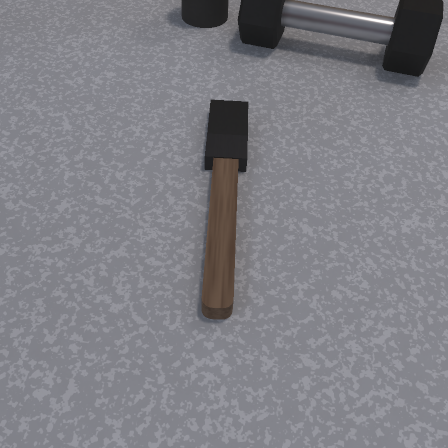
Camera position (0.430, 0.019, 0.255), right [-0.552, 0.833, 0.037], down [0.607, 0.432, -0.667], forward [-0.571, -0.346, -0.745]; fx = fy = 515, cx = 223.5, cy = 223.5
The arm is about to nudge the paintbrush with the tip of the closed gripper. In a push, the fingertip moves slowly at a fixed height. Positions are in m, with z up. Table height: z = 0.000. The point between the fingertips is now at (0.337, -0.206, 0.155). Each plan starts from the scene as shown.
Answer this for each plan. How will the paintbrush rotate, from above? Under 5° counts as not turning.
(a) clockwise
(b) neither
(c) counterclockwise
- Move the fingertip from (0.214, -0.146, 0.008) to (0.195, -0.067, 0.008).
c
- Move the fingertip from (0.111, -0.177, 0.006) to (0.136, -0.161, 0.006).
b
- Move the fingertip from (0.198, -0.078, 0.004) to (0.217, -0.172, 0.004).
a
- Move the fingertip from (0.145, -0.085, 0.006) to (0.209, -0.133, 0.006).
c
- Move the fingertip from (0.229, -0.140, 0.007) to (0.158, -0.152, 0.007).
a
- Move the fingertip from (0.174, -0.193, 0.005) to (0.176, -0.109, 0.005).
a
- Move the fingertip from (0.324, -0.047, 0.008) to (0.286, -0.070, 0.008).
b
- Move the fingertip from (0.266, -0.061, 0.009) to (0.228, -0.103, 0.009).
a
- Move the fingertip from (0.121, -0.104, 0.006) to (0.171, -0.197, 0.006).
c
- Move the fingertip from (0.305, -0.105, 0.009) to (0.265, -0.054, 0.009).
c
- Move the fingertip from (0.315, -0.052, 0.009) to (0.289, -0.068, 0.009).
b
